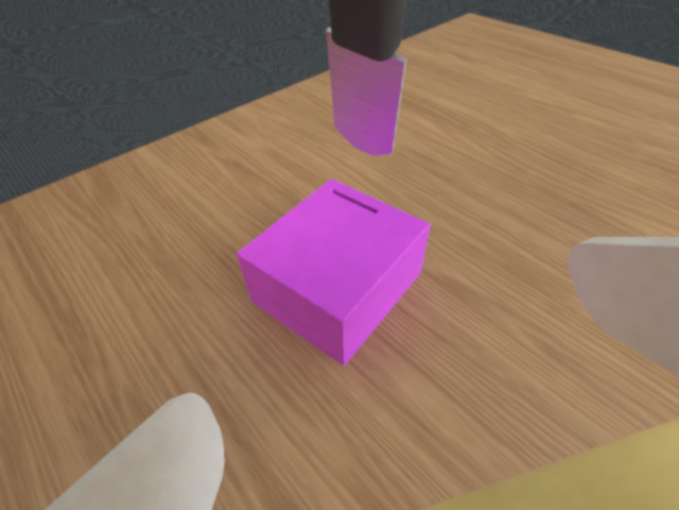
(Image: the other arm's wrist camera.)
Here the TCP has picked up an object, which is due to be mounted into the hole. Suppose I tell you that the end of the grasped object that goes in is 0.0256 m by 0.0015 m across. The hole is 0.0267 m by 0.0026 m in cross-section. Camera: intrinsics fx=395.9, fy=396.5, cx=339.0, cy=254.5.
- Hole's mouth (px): x=353, y=200
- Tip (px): x=363, y=150
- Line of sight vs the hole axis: 50°
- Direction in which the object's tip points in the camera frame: [0.04, 0.33, 0.94]
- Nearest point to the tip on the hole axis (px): x=354, y=148
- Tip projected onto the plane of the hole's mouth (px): x=361, y=202
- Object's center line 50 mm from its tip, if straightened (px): x=367, y=14
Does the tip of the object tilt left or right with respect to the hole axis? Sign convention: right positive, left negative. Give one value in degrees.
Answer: 0
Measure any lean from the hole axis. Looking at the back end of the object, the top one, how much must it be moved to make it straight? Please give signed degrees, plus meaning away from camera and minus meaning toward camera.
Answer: +24°
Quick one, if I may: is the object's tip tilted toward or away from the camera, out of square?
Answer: Away
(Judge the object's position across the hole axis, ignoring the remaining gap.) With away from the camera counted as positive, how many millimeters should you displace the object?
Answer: 1.4 mm
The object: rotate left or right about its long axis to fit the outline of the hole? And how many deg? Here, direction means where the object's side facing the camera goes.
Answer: Left, 7°
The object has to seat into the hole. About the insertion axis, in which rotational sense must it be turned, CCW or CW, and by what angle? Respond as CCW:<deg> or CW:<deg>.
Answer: CW:7
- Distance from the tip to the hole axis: 4.1 mm
